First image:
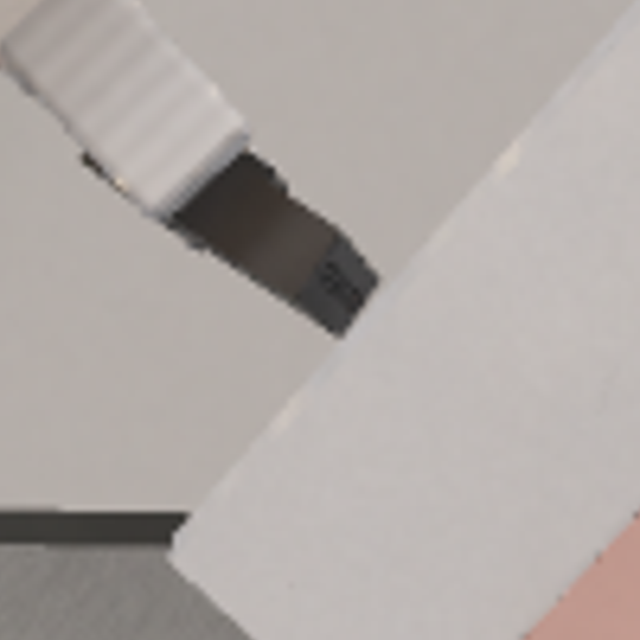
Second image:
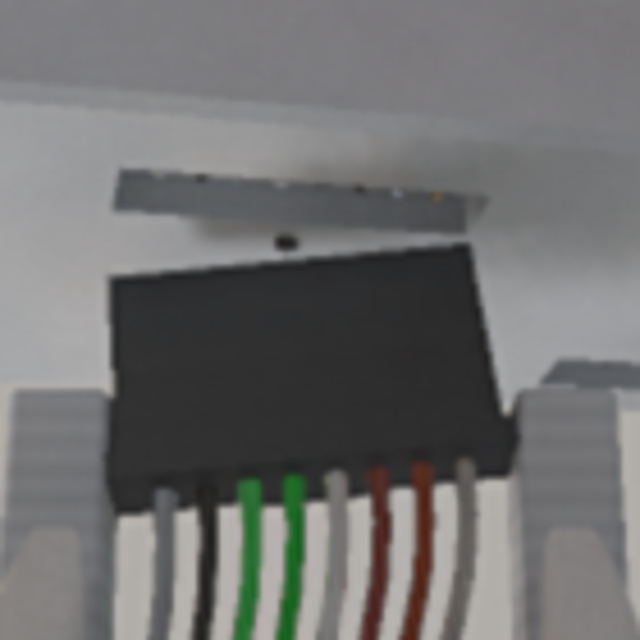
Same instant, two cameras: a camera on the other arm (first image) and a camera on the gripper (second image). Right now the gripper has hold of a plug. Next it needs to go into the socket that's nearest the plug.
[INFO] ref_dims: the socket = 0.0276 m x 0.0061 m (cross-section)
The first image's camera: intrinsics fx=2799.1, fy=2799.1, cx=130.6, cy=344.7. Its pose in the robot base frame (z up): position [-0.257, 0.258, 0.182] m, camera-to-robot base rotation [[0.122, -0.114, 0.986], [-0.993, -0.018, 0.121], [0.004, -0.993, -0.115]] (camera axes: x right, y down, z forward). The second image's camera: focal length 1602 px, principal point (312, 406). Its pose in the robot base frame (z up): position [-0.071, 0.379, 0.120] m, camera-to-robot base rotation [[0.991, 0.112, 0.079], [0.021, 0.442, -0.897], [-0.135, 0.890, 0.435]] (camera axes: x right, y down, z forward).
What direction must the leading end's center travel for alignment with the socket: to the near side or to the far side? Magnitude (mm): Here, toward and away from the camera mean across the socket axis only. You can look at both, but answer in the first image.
far side, 1.1 mm
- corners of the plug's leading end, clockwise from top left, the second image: (106, 273), (470, 239), (465, 282), (114, 315)
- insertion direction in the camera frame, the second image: [-0.04, -0.92, 0.39]
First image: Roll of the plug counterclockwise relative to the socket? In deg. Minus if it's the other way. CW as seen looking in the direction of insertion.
12
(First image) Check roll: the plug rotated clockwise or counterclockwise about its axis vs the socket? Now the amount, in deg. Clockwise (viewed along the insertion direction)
counterclockwise, 12°
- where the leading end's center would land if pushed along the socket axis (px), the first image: (387, 329)
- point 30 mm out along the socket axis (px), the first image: (34, 90)
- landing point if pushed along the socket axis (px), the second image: (287, 229)
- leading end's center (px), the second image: (290, 277)
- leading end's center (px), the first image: (343, 290)
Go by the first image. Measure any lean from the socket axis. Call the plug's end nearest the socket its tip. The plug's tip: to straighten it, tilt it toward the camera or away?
Away, by 4°.
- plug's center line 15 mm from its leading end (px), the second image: (311, 451)
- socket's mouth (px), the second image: (301, 203)
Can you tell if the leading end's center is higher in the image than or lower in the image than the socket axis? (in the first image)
higher
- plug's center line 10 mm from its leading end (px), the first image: (225, 211)
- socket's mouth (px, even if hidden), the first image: (351, 372)
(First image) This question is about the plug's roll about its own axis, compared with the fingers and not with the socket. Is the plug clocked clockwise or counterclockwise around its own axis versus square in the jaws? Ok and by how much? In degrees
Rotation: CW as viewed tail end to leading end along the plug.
counterclockwise, 1°
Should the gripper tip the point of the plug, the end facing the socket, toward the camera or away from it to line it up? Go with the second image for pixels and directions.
Toward the camera
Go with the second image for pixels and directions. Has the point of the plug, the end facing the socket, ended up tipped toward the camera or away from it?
Away from it
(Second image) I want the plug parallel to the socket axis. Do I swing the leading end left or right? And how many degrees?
right, 4°
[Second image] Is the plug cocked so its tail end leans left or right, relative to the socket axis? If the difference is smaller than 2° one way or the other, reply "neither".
right
